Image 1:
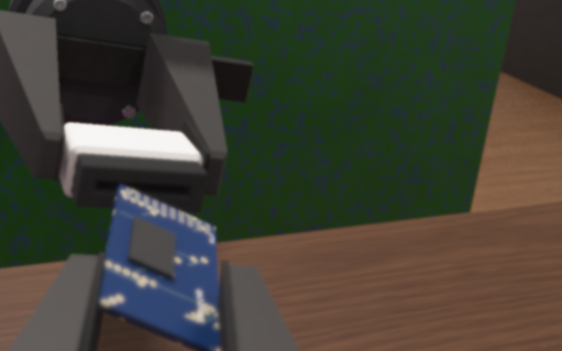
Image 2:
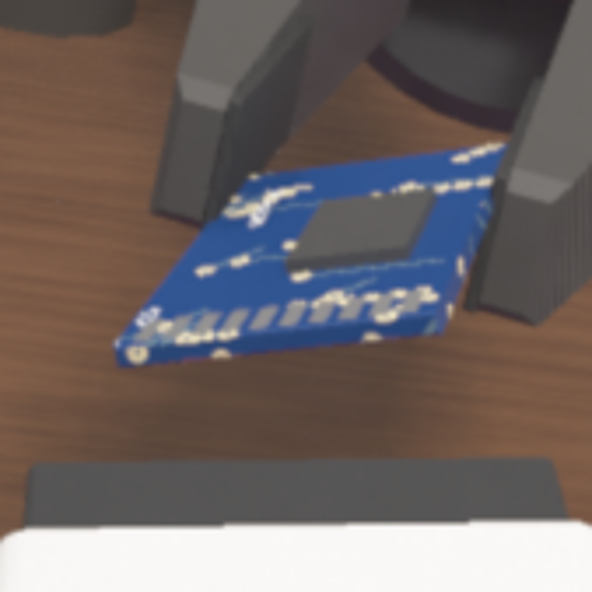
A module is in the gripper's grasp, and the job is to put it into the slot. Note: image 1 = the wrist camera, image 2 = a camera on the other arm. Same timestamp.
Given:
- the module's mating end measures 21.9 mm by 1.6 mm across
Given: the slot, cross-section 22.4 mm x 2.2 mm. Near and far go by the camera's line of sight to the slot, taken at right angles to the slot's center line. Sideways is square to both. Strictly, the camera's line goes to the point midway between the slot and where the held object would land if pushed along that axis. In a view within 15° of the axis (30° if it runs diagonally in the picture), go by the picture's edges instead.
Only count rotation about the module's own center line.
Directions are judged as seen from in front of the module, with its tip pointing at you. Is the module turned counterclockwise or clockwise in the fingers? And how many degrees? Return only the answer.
Counterclockwise, 24°
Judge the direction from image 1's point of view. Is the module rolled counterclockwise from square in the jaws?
No
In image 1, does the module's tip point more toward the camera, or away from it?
Away
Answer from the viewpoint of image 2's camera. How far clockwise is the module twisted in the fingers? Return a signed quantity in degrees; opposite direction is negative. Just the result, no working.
-24
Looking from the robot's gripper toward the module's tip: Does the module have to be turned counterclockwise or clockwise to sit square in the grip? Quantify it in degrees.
Counterclockwise, 24°
